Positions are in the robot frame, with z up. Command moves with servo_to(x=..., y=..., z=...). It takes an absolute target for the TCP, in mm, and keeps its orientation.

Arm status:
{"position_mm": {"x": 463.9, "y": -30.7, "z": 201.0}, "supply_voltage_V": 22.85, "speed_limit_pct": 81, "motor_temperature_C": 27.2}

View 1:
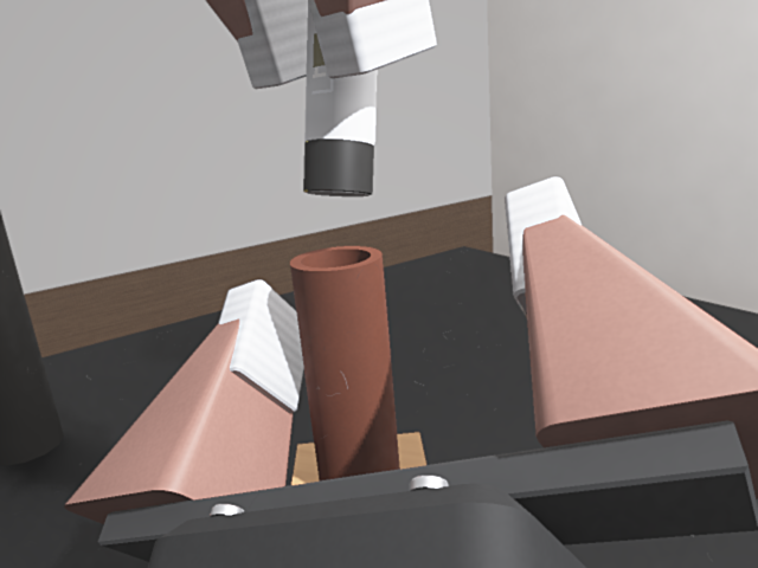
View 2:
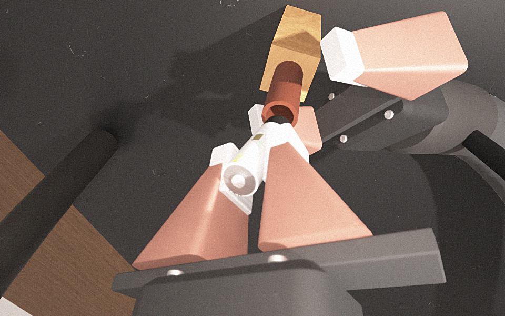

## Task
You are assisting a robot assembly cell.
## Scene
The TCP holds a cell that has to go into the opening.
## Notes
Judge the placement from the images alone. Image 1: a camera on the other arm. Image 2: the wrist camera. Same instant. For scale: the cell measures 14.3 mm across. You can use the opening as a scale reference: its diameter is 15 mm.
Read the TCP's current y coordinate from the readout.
-30.7
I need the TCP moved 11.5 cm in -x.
servo_to(x=348.9, y=-30.7, z=201.0)
